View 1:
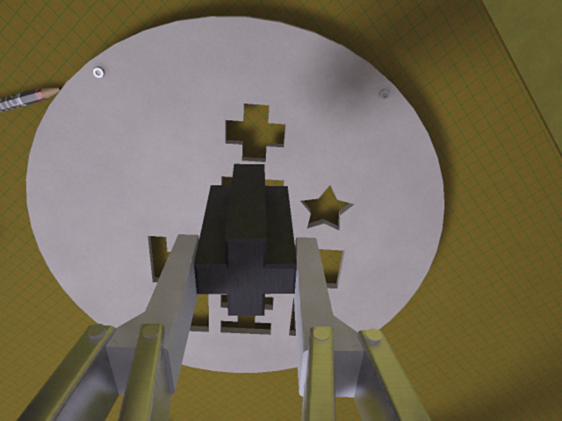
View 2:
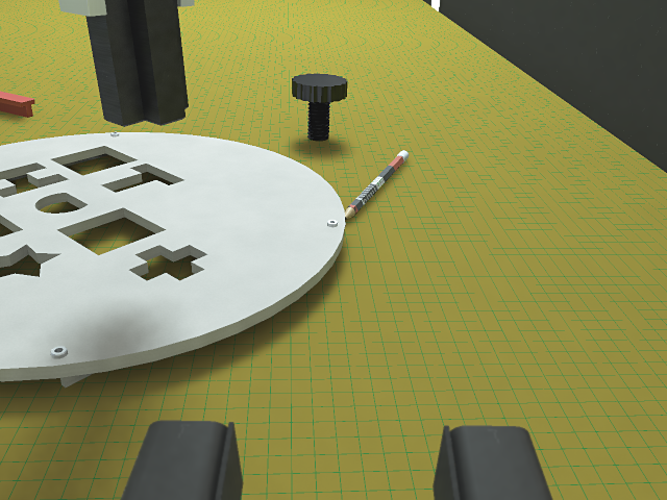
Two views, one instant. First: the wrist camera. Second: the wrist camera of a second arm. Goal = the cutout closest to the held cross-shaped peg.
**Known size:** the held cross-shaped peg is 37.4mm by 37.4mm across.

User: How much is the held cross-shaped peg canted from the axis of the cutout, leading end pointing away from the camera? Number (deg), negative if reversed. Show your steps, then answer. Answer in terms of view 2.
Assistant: If it were straight, the held cross-shaped peg would be seen about 74° from end-on
It's seen about 73° from end-on
Its rear end leans 74 - 73 = 1° closer to the camera, so its leading end points farther from the camera
=> +1
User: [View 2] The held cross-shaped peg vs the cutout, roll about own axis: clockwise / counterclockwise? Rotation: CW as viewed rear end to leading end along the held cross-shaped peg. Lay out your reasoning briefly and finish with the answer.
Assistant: Across its leading end, its midline runs from (116, 124) to (177, 106)
Matched to the cutout, that would run from (115, 123) to (178, 107)
So it's rolled about 2° counterclockwise
=> counterclockwise
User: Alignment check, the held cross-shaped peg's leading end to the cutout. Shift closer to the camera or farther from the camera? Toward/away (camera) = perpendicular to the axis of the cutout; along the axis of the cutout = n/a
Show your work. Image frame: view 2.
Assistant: View 2: leading end at (147, 115), cutout at (169, 261)
View 1: leading end at (249, 197), cutout at (255, 134)
Let g be the gap along the axis, d the offset away from view 2's camera, and s the offset to the right in view 2
s ≈ -3.0 mm
In view 2 it looks 70.0 mm out along the axis: 0.88 g + 0.48 d = 70.0
In view 1 it looks 31.1 mm out along the axis: 0.35 g + 0.82 d - 0.46 s = 31.1
Solving: g = 77.9 mm, d = 3.0 mm
=> closer
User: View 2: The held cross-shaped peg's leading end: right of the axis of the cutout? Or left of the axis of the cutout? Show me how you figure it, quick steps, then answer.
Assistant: Leading end at (147, 115), cutout at (169, 261)
Gap along the axis ≈ 78.0 mm
Pushed straight in, it lands at (163, 259)
Its miss has a component of 5.8 px left
Scale that way ≈ 1.96 px/mm
Offset = 5.8 / 1.96 = 3.0 mm
=> left
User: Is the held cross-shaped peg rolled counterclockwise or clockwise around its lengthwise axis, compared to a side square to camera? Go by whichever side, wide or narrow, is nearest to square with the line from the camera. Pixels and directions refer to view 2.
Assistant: counterclockwise
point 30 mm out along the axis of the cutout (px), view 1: (253, 151)
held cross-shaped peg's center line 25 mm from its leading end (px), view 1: (248, 224)
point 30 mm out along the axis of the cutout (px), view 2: (164, 210)
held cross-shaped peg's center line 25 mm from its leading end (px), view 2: (140, 61)
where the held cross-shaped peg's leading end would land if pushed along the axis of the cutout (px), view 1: (255, 140)
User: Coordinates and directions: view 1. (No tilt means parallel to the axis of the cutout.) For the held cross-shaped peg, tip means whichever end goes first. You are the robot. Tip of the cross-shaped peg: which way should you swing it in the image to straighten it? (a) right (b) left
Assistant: a
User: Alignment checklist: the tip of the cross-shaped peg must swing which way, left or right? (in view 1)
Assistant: right
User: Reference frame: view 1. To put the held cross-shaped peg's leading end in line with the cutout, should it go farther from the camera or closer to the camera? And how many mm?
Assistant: 4.4 mm closer
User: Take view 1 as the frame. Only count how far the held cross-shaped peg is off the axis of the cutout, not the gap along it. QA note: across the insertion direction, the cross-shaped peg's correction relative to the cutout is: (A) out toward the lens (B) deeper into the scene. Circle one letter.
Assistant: A
